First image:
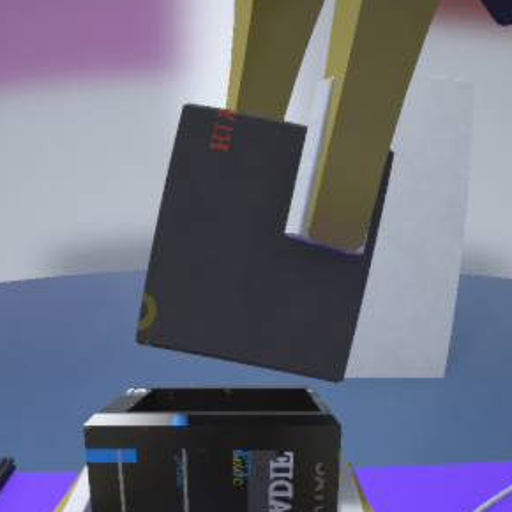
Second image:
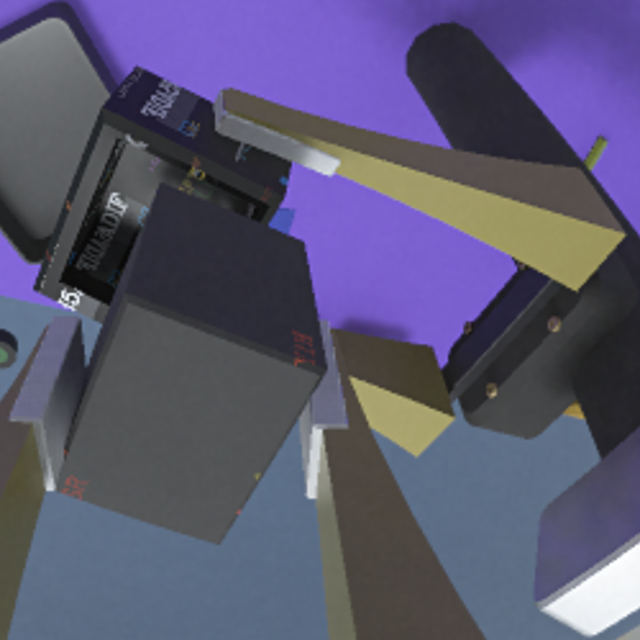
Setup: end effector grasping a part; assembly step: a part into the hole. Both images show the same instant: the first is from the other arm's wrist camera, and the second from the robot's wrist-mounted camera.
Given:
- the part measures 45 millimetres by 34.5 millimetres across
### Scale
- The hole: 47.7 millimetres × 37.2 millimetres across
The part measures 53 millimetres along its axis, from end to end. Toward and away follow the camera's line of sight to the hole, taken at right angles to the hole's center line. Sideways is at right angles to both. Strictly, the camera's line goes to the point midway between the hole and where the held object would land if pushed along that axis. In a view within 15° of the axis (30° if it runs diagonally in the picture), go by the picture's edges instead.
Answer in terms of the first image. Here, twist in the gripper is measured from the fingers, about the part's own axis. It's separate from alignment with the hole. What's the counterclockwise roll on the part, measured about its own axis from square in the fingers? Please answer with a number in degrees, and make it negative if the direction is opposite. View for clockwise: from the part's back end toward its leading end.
-23
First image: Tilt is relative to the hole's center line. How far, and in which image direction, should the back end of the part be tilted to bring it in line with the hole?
12° to the left
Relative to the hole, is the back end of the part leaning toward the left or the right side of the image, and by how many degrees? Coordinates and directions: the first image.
Toward the right side, 12 degrees
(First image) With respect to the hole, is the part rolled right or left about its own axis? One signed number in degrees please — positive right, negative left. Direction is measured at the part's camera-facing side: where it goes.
3
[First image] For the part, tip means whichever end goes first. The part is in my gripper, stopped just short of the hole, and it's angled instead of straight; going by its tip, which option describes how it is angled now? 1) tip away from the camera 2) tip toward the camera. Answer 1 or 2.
1
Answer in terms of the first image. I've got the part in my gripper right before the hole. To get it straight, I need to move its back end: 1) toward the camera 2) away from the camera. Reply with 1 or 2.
2
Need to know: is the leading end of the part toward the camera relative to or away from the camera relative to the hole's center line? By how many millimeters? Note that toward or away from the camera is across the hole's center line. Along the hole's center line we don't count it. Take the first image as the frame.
toward, 14 mm
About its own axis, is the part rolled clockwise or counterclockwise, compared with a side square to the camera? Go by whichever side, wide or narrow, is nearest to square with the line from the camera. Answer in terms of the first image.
counterclockwise
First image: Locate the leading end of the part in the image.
(238, 351)
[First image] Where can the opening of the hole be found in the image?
(225, 398)
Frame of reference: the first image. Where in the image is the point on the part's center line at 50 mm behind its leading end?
(281, 151)
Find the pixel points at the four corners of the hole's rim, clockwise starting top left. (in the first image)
(124, 412), (153, 388), (305, 388), (321, 412)
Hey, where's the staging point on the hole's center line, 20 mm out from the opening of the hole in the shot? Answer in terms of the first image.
(225, 325)
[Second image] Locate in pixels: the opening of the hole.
(151, 247)
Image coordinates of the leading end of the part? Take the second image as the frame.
(194, 293)
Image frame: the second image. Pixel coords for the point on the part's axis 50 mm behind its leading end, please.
(178, 429)
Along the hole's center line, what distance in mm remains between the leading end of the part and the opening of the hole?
14 mm
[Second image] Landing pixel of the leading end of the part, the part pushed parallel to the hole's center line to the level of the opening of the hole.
(206, 259)
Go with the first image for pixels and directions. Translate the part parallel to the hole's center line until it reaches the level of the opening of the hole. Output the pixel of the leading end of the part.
(238, 408)
